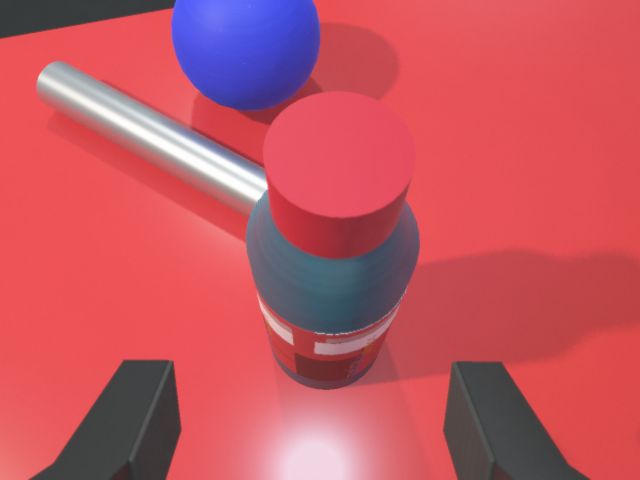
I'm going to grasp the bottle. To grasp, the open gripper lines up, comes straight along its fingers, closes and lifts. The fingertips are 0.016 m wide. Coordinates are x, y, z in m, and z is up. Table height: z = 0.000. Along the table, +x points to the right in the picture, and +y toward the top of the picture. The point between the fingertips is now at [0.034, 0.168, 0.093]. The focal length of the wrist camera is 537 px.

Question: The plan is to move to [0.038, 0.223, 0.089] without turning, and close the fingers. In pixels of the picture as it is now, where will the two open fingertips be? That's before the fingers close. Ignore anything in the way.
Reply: [225, 159] and [434, 161]

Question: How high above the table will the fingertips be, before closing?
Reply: 0.089 m

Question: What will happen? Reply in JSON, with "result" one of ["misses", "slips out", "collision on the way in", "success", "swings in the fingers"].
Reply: {"result": "success"}

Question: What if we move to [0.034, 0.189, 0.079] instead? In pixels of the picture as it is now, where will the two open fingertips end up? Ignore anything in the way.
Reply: [202, 312] and [423, 313]

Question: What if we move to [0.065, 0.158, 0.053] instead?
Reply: [334, 466] and [538, 466]

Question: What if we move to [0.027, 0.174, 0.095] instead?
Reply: [141, 360] and [409, 361]

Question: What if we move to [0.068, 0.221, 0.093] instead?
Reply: [349, 158] and [565, 160]

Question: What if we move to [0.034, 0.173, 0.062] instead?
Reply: [209, 396] and [415, 396]

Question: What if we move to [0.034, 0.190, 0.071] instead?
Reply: [208, 319] and [415, 321]

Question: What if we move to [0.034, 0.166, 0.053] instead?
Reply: [213, 433] and [411, 434]
